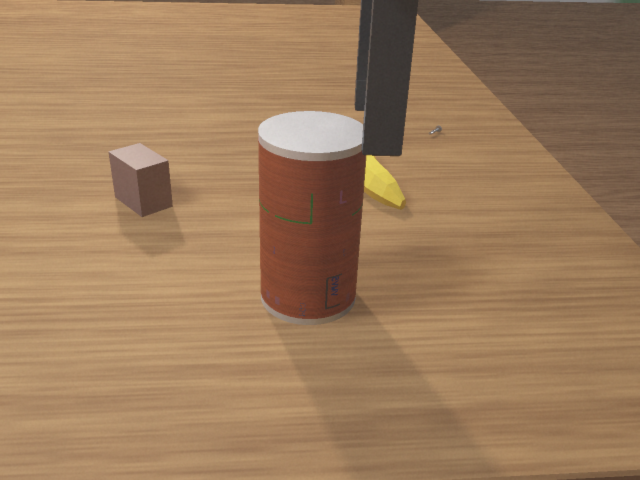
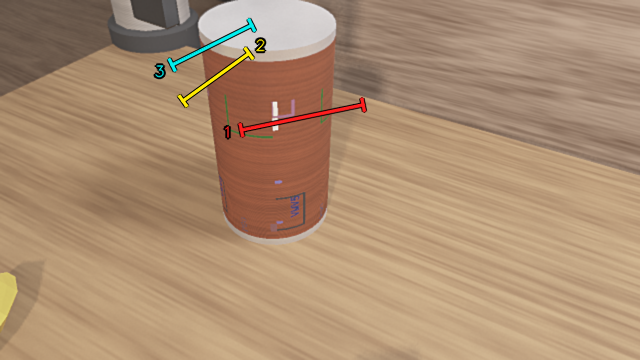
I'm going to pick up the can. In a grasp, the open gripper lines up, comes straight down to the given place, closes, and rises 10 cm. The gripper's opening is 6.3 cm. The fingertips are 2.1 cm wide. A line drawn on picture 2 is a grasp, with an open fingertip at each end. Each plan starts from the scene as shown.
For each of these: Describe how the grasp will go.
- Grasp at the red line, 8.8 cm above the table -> It slips out as the fingers close.
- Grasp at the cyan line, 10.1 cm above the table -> It slips out as the fingers close.
